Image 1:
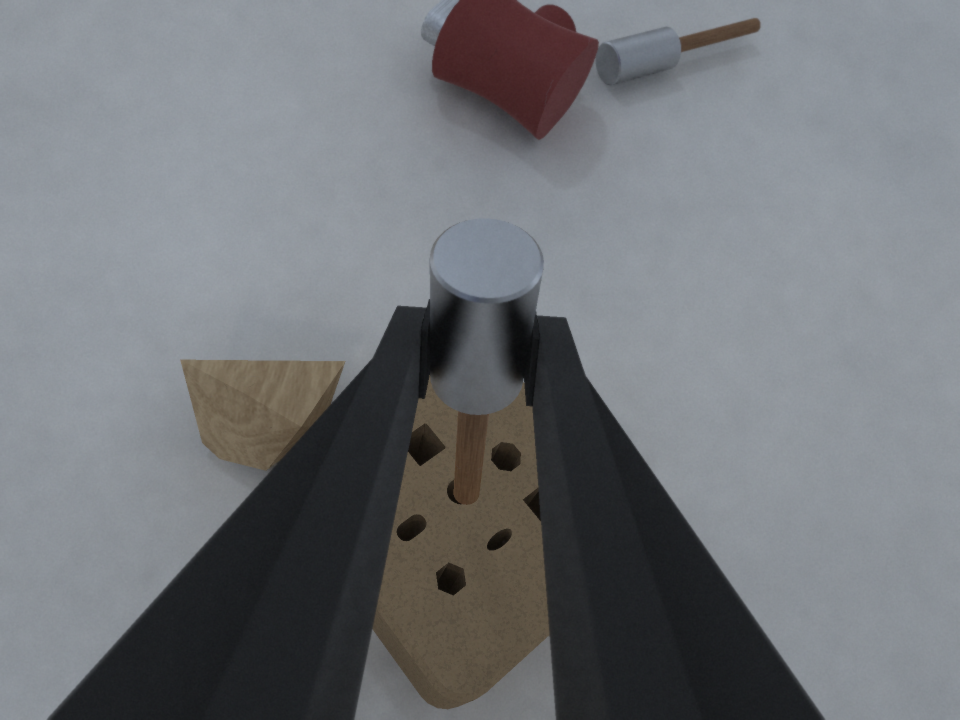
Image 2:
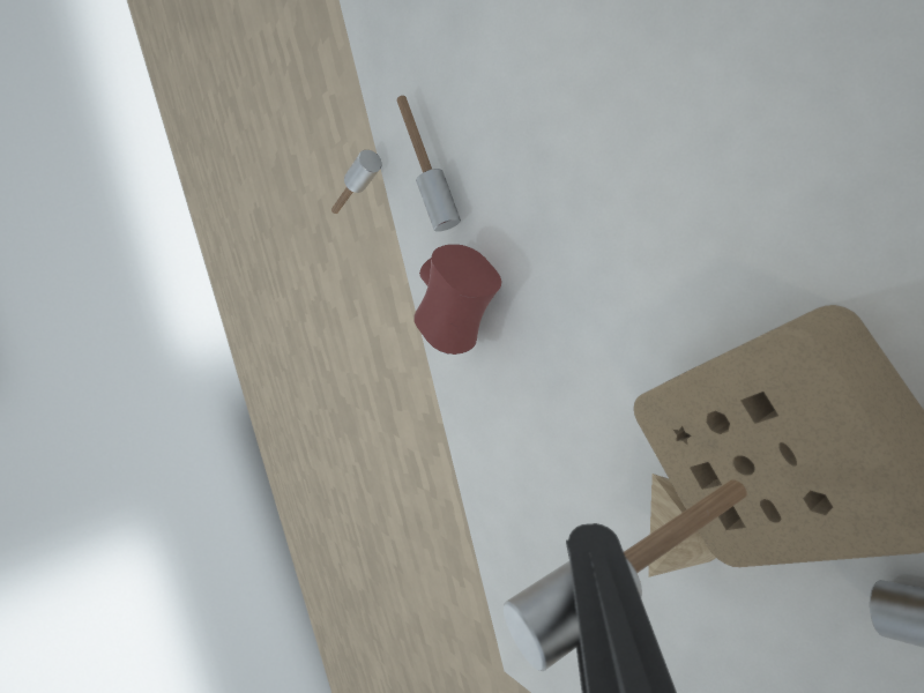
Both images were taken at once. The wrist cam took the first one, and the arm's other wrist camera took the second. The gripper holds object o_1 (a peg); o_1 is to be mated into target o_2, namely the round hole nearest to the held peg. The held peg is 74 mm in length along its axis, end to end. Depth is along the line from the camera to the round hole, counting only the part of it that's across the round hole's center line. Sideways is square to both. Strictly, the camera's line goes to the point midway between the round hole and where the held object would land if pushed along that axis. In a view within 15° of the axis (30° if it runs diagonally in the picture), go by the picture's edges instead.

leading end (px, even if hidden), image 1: (466, 493)
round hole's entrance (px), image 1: (460, 490)
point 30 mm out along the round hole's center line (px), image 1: (482, 443)
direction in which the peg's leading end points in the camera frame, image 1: [-0.05, 0.57, 0.82]
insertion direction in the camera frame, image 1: [-0.16, 0.46, 0.87]
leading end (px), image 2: (738, 488)
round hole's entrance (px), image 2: (743, 465)
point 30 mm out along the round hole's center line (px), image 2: (686, 510)
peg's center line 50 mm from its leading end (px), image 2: (604, 580)
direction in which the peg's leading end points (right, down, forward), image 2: [0.85, -0.33, 0.40]
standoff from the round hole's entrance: 10.9 mm
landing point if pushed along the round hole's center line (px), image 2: (757, 472)
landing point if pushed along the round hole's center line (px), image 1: (459, 508)

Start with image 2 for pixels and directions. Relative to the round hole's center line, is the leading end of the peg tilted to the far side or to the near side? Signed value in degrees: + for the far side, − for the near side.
-9

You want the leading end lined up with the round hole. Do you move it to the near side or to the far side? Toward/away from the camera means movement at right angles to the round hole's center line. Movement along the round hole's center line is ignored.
far side

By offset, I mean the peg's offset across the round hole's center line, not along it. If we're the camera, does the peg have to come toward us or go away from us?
away from us
